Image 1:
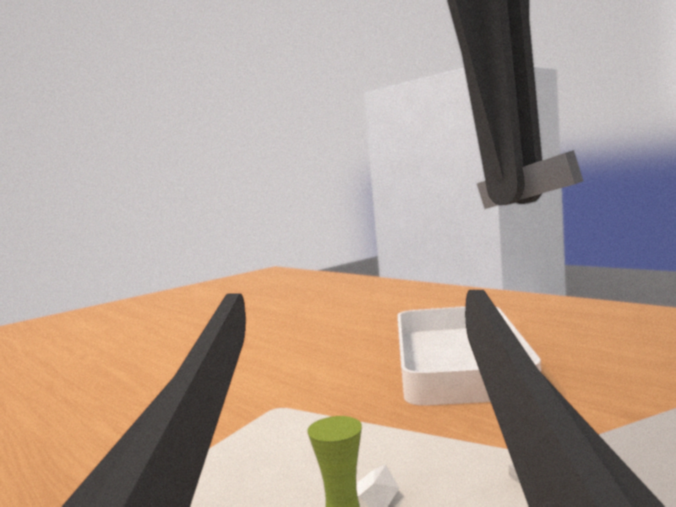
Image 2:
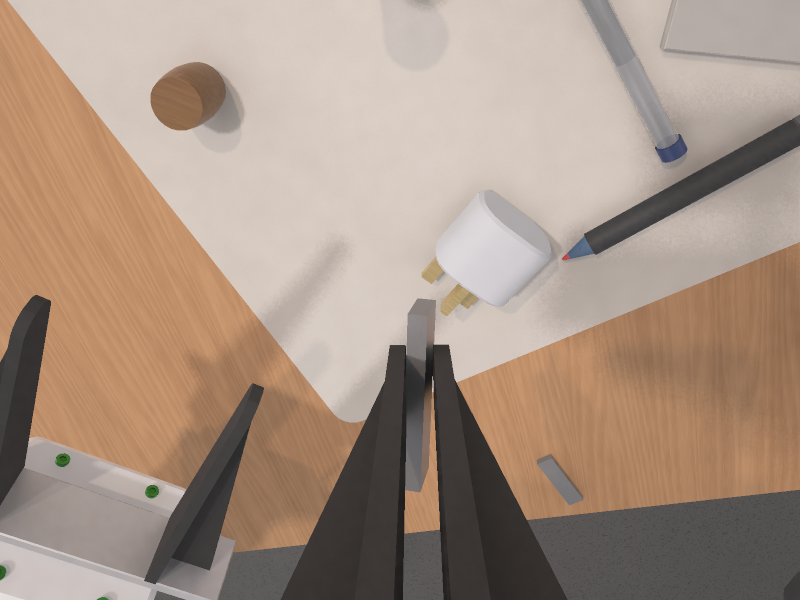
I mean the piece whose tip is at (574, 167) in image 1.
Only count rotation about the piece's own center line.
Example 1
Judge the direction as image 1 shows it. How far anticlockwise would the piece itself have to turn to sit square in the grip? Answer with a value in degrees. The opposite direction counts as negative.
-12
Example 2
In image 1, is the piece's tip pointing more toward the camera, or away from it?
Toward
